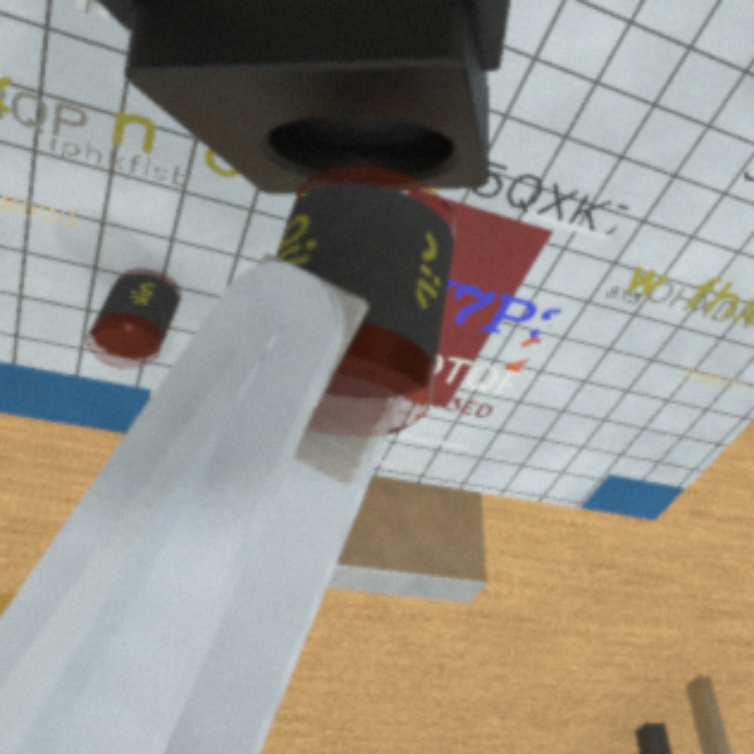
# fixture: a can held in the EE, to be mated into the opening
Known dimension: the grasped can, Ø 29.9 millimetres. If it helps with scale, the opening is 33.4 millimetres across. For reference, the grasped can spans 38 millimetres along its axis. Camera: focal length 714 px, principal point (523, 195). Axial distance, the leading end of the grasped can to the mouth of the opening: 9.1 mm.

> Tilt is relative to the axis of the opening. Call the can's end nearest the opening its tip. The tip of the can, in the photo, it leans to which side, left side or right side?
right
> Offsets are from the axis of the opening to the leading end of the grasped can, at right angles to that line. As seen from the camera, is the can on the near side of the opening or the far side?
far
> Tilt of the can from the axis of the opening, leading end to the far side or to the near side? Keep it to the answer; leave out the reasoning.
far side
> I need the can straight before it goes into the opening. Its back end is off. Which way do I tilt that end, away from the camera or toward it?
Away from the camera.
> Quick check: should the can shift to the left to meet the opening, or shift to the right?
It should shift to the left.
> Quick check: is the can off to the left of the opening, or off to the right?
It's off to the right.
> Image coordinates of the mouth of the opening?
(363, 154)
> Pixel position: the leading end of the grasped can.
(378, 210)
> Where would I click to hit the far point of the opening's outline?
(362, 183)
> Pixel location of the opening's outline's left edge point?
(268, 150)
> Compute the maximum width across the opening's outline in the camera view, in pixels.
186 px
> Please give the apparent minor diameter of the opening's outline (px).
64 px
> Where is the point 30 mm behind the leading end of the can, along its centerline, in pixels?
(343, 356)
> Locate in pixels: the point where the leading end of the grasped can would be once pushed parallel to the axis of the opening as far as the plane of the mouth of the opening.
(380, 164)
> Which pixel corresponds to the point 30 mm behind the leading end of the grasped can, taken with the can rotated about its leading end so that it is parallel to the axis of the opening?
(372, 374)
